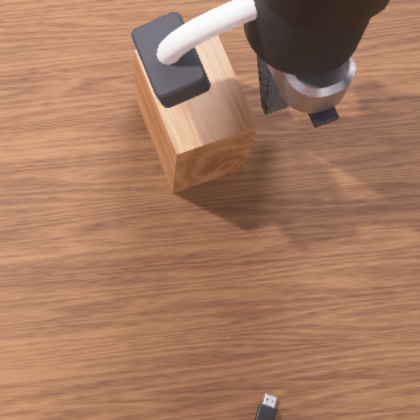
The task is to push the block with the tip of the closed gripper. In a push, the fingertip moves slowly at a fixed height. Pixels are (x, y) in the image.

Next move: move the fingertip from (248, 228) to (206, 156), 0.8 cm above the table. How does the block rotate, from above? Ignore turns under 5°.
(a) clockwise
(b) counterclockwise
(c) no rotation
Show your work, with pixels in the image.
In the image, it goes mostly up.
The center of mass is at (191, 111). Projected to the push's height, it's at (189, 128).
The push's line passes through the center of mass.
Pushing up, through the center of mass, slides it with almost no turn.
Answer: c
